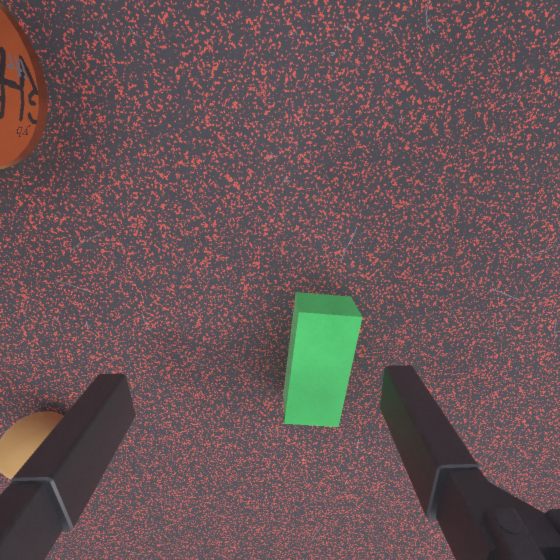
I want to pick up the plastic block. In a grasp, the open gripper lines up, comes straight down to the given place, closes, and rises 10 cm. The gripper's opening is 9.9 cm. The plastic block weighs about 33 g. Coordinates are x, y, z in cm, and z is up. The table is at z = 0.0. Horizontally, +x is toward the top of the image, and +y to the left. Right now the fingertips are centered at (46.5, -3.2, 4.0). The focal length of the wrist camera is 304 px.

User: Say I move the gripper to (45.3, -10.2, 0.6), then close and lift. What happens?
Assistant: A finger hits the plastic block on the way in.

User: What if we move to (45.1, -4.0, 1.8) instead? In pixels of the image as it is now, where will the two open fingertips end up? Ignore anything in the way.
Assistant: (174, 386) and (380, 380)

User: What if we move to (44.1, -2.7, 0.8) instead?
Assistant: (156, 388) and (346, 382)

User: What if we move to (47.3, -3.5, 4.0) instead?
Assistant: (135, 379) and (391, 371)

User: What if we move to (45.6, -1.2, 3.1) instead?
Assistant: (98, 398) and (326, 391)

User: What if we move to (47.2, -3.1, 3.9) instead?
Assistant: (126, 379) and (379, 372)
